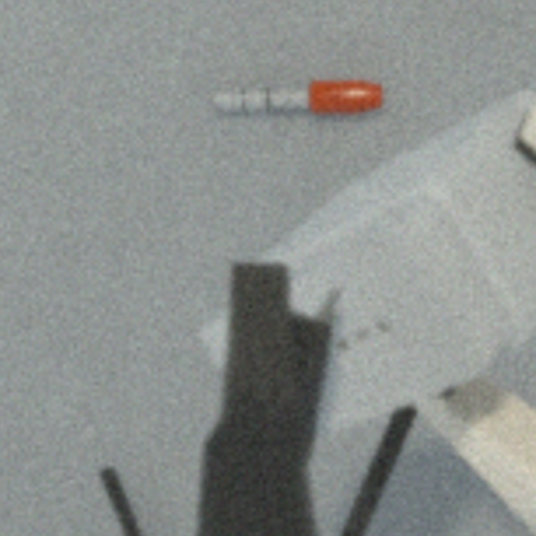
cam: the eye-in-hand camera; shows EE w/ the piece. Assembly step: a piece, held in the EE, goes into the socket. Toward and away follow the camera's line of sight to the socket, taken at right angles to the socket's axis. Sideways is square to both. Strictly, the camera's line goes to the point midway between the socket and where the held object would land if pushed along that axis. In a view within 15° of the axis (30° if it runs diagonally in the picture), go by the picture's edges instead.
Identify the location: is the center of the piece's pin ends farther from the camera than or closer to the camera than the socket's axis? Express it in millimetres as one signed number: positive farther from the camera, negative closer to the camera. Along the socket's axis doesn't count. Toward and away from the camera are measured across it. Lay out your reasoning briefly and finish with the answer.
Tip at (329, 345), socket at (333, 351)
Gap along the axis ≈ 4.9 mm
Pushed straight in, it lands at (355, 318)
Its miss has a component of 38.2 px closer to the camera
Scale that way ≈ 8.02 px/mm
Offset = 38.2 / 8.02 = 4.8 mm
So: -4.8
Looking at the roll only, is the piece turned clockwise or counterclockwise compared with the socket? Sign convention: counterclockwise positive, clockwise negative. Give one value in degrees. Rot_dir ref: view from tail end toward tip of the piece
41
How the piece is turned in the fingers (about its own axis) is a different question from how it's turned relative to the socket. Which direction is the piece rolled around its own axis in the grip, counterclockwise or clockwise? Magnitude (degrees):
8° clockwise
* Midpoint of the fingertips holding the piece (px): (260, 418)
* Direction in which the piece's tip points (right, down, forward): [0.43, -0.57, 0.70]
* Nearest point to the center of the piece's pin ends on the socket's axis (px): (308, 377)
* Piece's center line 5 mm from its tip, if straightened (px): (301, 373)
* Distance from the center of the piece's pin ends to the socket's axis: 4.8 mm
